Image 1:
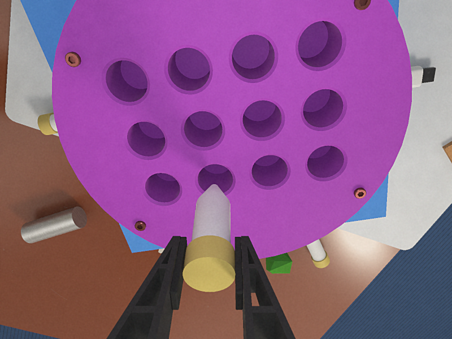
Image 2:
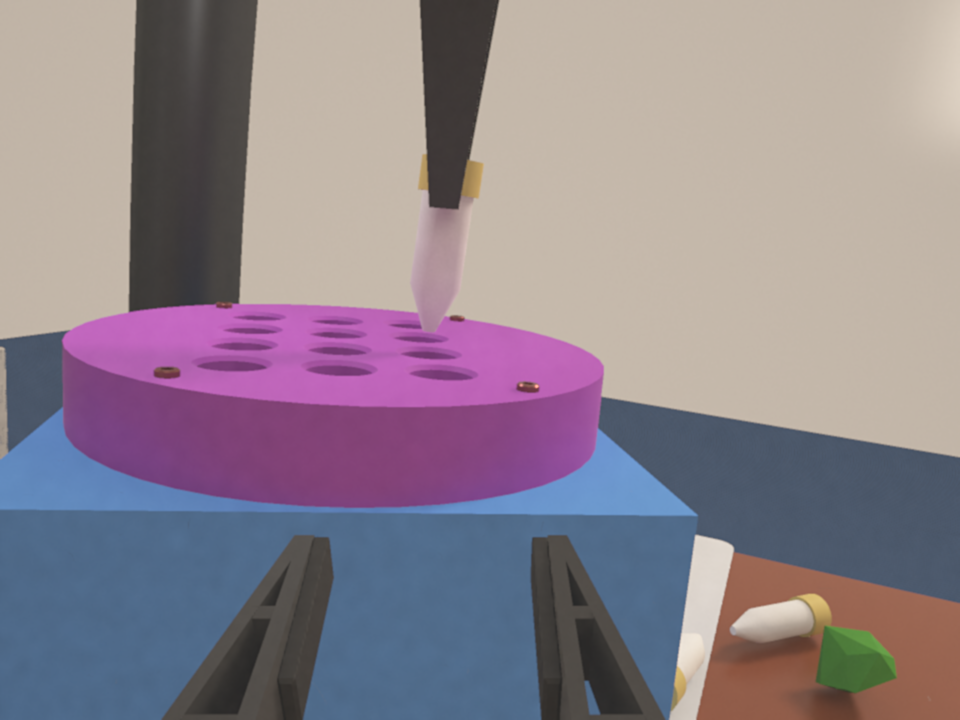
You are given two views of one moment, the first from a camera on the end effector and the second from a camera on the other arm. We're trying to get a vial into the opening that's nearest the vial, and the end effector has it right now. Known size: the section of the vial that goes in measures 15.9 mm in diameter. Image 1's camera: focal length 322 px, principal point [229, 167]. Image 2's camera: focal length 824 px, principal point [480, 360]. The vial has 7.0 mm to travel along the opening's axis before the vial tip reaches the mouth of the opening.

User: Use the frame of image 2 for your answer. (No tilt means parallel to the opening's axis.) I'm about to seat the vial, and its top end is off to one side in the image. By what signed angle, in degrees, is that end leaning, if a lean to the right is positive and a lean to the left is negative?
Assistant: 4°
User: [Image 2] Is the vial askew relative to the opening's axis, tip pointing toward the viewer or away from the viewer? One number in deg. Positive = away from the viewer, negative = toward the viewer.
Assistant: 0
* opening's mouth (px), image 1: [215, 181]
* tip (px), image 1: [214, 187]
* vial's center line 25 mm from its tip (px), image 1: [212, 221]
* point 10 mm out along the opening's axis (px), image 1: [214, 191]
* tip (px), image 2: [428, 331]
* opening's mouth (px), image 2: [428, 352]
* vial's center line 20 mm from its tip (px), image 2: [437, 268]
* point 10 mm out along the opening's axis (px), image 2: [431, 321]
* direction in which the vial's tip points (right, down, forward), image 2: [-0.15, 0.97, 0.18]
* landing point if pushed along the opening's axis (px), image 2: [427, 352]
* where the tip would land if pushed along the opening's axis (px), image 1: [214, 180]
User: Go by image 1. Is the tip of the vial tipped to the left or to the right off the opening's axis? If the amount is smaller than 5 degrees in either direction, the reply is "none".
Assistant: none
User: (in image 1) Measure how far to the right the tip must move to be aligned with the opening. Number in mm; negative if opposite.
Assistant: 0
